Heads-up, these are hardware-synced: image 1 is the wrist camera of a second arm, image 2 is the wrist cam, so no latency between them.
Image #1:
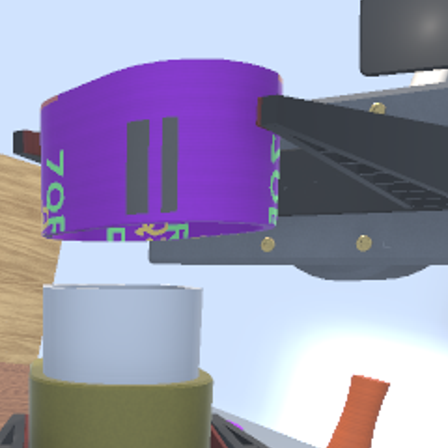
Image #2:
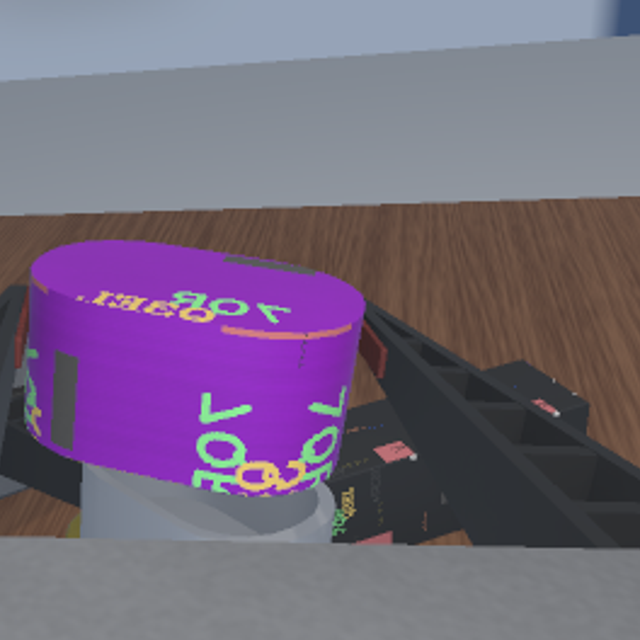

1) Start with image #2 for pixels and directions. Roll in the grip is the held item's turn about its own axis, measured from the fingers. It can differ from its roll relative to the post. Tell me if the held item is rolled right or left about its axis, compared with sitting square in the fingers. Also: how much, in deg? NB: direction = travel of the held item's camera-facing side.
left, 18°
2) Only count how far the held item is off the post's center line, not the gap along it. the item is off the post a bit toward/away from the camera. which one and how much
toward, 5.9 mm
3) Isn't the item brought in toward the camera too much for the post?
Yes
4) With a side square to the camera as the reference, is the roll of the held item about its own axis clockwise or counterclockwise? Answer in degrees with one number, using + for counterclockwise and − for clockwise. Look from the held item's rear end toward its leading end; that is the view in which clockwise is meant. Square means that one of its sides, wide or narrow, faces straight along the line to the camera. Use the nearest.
-11
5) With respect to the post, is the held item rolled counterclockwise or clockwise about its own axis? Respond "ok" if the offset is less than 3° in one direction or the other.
counterclockwise
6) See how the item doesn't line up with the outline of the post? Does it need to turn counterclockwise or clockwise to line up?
clockwise
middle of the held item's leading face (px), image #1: (152, 233)
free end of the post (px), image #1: (117, 286)
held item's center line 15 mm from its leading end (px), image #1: (153, 165)
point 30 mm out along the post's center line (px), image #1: (120, 150)
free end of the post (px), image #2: (204, 473)
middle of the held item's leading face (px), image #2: (180, 429)
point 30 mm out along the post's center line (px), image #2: (215, 331)
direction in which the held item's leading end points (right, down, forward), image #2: [-0.08, 0.93, 0.37]
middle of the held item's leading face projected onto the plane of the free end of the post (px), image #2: (176, 486)
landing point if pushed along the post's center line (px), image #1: (150, 286)
